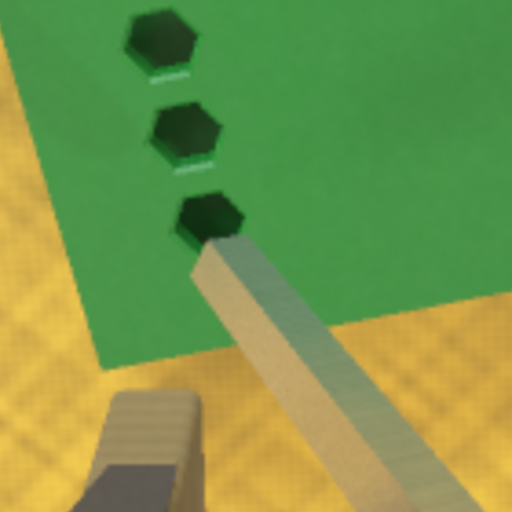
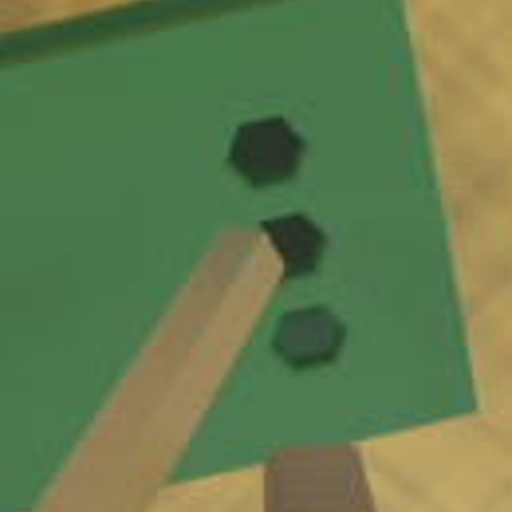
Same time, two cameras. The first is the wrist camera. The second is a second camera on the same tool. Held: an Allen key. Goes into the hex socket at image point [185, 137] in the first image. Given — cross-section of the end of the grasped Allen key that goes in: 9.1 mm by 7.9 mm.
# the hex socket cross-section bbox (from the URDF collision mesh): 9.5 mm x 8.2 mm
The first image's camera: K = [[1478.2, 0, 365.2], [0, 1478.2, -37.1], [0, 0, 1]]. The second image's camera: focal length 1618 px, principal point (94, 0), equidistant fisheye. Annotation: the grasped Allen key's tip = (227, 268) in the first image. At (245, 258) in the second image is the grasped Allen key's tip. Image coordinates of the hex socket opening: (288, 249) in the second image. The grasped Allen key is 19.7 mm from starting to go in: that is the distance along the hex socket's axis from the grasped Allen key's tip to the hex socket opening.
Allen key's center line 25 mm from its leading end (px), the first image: (297, 358)
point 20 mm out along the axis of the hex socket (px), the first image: (164, 204)
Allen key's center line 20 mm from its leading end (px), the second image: (184, 358)
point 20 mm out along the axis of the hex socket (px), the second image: (309, 325)
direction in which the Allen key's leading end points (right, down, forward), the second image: [0.36, -0.34, 0.87]
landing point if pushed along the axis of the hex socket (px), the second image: (230, 188)
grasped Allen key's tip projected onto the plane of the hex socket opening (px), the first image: (241, 196)
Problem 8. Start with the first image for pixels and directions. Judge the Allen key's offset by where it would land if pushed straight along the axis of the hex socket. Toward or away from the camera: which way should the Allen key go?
Toward the camera
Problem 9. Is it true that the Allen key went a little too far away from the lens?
Yes
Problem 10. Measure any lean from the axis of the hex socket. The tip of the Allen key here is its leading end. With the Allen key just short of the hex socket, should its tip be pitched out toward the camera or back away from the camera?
Out toward the camera
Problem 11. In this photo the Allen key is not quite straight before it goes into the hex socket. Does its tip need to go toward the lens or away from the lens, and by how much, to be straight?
Toward the lens, 10.3°
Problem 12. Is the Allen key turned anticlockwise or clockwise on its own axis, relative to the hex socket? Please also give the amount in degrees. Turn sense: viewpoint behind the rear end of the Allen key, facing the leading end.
12.3° clockwise
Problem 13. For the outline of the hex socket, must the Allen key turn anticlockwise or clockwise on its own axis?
anticlockwise
